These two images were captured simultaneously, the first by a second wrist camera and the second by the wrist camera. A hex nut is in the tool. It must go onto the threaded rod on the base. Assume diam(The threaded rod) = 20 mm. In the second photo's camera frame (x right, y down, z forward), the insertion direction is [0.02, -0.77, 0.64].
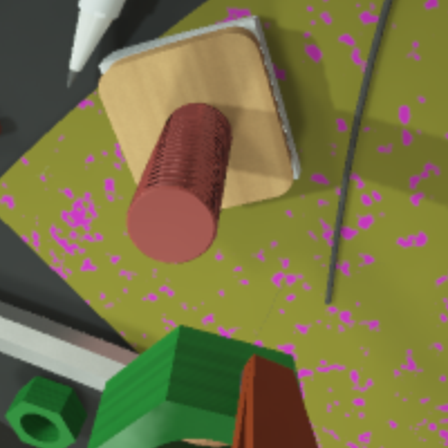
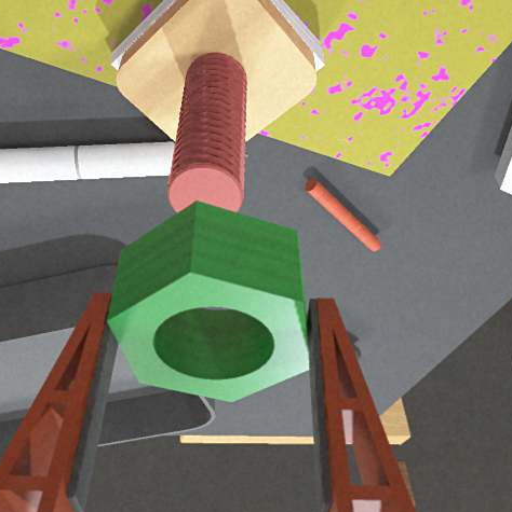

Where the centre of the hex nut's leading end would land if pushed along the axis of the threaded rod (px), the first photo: (225, 274)
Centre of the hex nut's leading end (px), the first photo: (210, 406)
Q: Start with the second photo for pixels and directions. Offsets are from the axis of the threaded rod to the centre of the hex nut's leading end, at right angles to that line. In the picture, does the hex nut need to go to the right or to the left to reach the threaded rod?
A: It needs to go to the left.
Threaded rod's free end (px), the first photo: (170, 226)
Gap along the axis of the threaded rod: 42 mm
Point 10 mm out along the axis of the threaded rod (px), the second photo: (202, 223)
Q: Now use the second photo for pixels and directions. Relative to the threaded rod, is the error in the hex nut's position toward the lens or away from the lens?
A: Toward the lens
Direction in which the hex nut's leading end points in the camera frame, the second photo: [0.01, -0.77, 0.64]
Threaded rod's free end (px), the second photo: (205, 197)
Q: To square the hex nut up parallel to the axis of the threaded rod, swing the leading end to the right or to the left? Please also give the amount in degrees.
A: Right, 1°
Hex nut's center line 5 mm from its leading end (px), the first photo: (208, 427)
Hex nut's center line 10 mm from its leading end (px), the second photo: (215, 314)
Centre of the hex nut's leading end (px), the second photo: (217, 274)
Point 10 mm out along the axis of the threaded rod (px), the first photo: (164, 250)
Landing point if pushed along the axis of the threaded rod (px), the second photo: (226, 145)
